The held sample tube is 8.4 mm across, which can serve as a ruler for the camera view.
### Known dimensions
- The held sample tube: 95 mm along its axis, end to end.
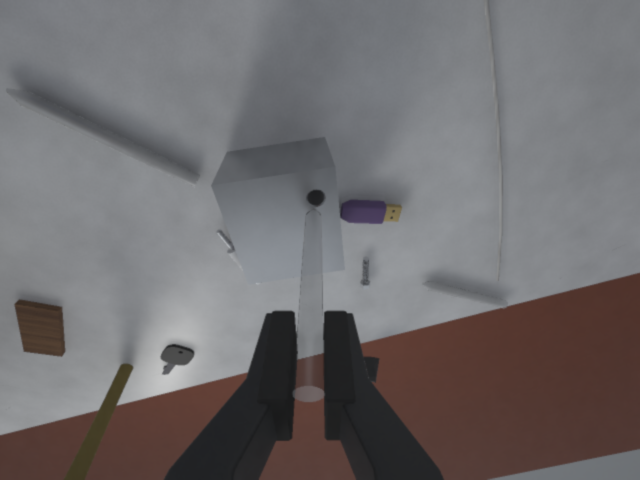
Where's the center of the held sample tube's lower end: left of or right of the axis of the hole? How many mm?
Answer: 2.1 mm left
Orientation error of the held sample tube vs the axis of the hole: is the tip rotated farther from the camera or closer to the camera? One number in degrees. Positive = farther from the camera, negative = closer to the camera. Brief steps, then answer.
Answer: Tip at [313, 209]
50 mm back along its center line: [311, 275]
If it were straight, that would be at [323, 275]
The difference has a component of 1.3 px closer to the camera
At about 1.91 px/mm, that's 1.3 / 1.91 = 0.7 mm
Its tail end leans asin(0.7 / 50) = 1° that way, so its tip points farther from the camera
So: 1
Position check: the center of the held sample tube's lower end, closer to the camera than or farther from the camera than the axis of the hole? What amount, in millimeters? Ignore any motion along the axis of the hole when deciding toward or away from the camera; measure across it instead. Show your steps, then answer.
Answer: Tip at [313, 209], hole at [315, 198]
Gap along the axis ≈ 0.2 mm
Pushed straight in, it lands at [313, 209]
Its miss has a component of 10.8 px farther from the camera
Scale that way ≈ 1.7 px/mm
Offset = 10.8 / 1.7 = 6.4 mm
So: 6.4 mm farther
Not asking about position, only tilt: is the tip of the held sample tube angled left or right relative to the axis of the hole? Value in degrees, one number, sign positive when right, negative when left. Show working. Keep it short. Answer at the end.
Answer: Tip at [313, 209]
50 mm back along its center line: [311, 275]
If it were straight, that would be at [323, 275]
The difference has a component of 11.5 px left
At about 2.6 px/mm, that's 11.5 / 2.6 = 4.4 mm
Its tail end leans asin(4.4 / 50) = 5° that way, so its tip points right
So: 5
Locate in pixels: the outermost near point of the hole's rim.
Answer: [314, 190]
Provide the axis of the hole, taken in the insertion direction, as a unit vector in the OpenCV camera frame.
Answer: [-0.09, -0.59, 0.80]
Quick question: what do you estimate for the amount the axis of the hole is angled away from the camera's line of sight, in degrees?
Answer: 28
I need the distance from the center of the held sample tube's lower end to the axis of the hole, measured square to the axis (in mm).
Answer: 6.7
